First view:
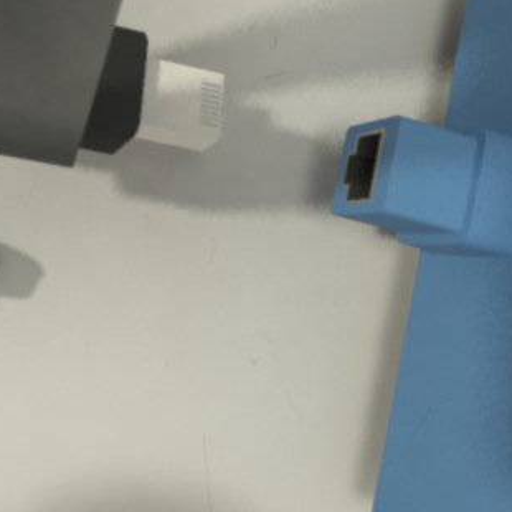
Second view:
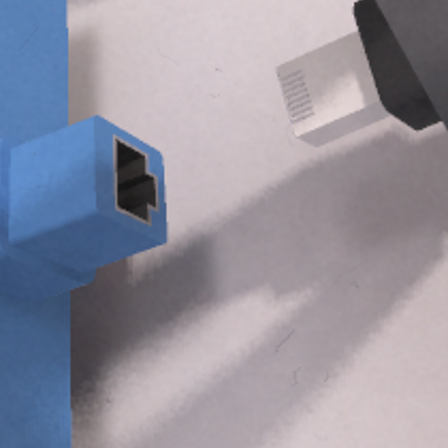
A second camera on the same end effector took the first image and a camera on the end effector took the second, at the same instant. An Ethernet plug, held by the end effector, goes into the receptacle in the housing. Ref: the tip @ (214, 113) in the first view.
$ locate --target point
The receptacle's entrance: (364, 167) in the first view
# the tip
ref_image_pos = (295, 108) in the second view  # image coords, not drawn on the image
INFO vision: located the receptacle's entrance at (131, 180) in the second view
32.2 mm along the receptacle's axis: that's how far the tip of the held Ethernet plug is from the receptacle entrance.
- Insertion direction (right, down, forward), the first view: [0.95, 0.23, 0.23]
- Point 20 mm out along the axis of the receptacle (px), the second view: (239, 140)
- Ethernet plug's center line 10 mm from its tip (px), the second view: (353, 82)
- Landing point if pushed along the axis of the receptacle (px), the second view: (114, 176)
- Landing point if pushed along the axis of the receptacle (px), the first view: (378, 160)
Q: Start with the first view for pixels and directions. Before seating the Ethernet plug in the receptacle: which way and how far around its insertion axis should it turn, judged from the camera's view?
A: clockwise 10°
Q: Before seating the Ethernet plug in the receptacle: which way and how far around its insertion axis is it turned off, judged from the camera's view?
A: counterclockwise 10°
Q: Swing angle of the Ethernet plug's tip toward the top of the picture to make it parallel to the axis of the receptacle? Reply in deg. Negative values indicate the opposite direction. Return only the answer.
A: -3
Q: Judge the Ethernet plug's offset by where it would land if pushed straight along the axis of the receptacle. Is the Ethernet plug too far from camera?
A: No
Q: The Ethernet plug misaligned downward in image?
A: No
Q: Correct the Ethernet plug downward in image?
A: Yes
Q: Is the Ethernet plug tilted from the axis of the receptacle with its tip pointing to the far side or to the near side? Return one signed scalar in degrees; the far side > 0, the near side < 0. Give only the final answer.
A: 1
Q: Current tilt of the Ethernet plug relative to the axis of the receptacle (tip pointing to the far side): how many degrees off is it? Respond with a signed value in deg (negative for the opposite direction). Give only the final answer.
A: 1
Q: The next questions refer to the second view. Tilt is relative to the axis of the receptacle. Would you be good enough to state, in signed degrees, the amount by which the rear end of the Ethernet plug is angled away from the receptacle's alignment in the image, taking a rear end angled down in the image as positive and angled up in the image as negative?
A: -3°
